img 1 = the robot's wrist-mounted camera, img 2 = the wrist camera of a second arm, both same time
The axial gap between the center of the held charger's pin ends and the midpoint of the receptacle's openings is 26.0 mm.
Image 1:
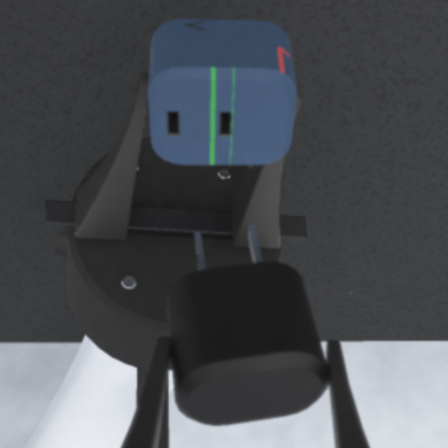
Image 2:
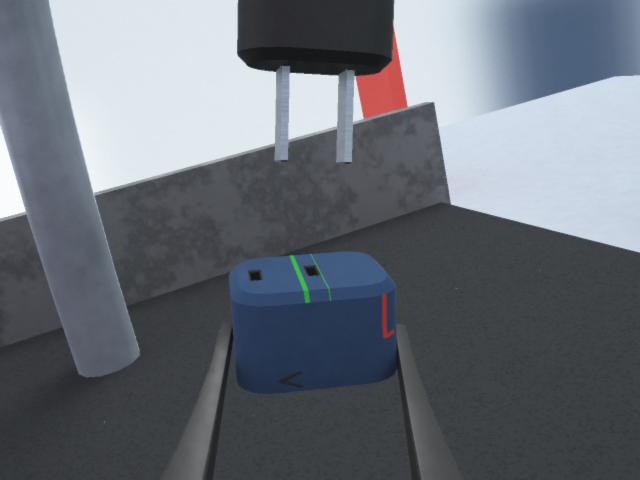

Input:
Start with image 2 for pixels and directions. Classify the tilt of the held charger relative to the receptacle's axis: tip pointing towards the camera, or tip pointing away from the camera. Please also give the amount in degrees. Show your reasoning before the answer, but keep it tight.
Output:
If it were straight, the held charger would be seen about 82° from end-on
It's seen about 91° from end-on
Its back end leans 91 - 82 = 9° away from the camera, so its tip points towards the camera
Answer: Towards, 9°

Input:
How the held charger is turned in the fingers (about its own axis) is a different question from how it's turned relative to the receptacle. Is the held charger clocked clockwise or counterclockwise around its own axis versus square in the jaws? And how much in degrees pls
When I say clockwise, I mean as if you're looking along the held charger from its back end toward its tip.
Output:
Counterclockwise, 4°

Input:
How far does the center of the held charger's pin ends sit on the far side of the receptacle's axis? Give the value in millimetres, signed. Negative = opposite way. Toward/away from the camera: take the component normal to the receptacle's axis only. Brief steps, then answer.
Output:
Image 2: tip at [312, 163], receptacle at [283, 272]
Image 1: tip at [225, 237], receptacle at [199, 124]
Let g be the gap along the axis, d the offset away from image 2's camera, and s the offset to the right in image 2
s ≈ 7.2 mm
In image 2 it looks 21.2 mm out along the axis: 0.96 g + 0.3 d - 0.01 s = 21.2
In image 1 it looks 26.5 mm out along the axis: 0.65 g - 0.75 d + 0.09 s = 26.5
Solving: g = 25.9 mm, d = -12.0 mm
Answer: -12.0

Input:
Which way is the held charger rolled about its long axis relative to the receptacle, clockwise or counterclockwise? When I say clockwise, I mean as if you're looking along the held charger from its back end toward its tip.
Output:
Counterclockwise

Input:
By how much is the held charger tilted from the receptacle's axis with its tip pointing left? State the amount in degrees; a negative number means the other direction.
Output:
4

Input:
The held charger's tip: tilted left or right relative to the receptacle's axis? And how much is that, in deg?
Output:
Left, 4°

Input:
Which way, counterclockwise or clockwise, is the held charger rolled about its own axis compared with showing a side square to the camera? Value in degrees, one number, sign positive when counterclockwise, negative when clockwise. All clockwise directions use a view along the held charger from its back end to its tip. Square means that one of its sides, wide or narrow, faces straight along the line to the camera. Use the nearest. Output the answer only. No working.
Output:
13
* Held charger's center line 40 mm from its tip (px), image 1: [248, 365]
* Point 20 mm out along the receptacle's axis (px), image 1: [200, 181]
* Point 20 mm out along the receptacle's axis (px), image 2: [278, 184]
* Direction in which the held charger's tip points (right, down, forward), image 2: [-0.02, 1.00, 0.09]
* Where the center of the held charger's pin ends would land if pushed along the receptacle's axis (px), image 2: [317, 288]
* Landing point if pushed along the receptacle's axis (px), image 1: [222, 162]

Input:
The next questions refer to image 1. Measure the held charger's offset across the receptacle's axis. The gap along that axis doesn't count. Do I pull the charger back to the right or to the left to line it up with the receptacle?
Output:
left

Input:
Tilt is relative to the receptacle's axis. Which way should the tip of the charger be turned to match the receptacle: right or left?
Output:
Right

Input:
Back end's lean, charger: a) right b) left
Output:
a
